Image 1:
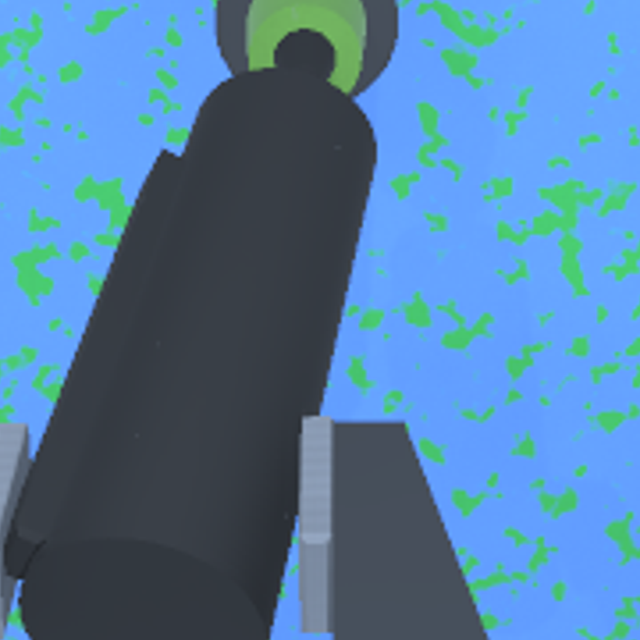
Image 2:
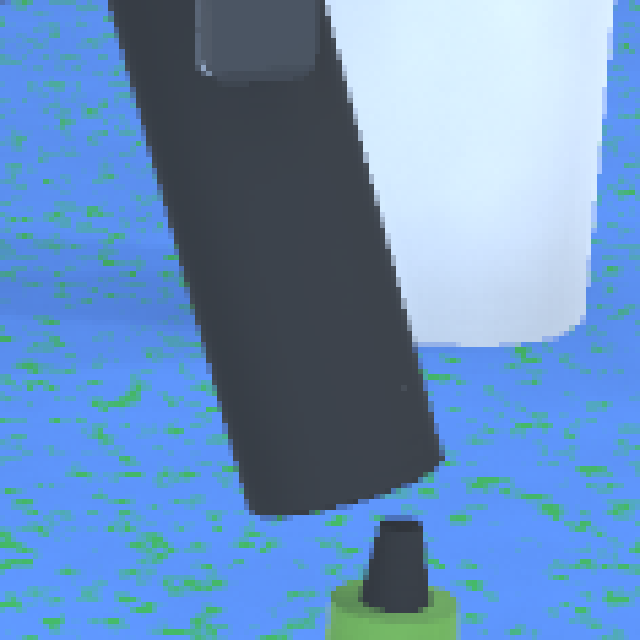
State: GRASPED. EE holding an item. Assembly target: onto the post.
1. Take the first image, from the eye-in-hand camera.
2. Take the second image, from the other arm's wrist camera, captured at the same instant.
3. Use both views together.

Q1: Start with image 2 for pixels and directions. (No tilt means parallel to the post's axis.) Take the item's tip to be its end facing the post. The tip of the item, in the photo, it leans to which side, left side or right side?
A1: right
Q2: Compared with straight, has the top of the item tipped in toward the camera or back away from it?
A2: It has tipped 6 degrees back away from the camera.
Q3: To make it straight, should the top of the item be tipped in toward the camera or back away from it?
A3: It should be tipped 6 degrees in toward the camera.
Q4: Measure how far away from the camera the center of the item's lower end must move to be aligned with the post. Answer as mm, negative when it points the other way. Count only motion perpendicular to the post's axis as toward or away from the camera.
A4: -0.6
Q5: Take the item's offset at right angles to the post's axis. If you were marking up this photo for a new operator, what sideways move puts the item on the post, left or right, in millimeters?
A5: Right, 5.1 mm
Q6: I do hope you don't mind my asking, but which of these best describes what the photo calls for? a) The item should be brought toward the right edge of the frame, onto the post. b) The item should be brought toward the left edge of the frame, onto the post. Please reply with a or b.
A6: a
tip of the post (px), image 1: (303, 83)
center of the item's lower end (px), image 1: (285, 141)
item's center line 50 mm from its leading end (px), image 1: (158, 570)
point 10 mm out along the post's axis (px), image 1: (301, 120)
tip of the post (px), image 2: (400, 523)
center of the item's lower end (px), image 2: (346, 485)
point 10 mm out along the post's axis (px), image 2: (409, 417)
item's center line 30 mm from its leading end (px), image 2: (259, 160)
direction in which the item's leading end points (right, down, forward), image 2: [0.26, 0.94, 0.20]
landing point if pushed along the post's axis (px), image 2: (343, 517)
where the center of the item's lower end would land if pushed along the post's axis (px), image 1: (286, 129)
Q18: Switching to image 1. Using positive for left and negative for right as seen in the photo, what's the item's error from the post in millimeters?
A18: +1.4 mm
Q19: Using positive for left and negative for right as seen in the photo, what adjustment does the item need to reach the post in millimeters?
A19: -1.4 mm
